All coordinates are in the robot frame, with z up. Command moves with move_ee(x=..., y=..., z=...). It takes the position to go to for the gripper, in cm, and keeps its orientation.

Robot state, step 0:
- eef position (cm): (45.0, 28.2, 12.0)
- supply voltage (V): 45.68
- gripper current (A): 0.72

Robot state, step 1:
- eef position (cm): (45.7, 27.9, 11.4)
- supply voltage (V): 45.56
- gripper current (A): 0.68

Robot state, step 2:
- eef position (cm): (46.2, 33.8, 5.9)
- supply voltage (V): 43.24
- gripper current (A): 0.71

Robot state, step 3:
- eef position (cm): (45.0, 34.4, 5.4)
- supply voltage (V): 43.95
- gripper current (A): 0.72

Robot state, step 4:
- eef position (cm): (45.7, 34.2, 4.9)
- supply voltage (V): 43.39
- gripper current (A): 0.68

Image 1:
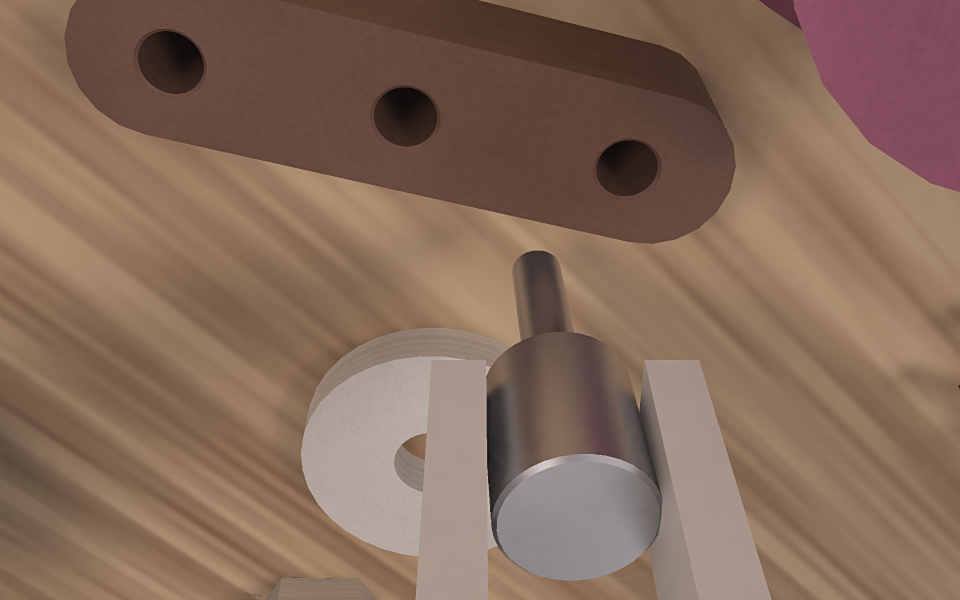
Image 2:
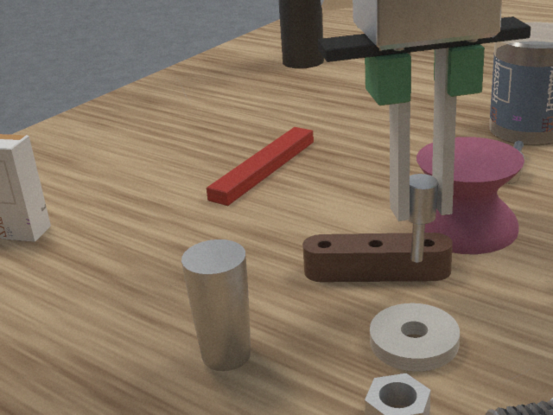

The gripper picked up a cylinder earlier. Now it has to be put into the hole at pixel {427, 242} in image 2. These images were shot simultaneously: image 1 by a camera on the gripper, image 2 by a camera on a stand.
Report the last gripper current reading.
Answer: 0.68 A
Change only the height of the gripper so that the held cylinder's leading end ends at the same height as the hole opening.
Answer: move_ee(x=45.7, y=34.2, z=4.9)
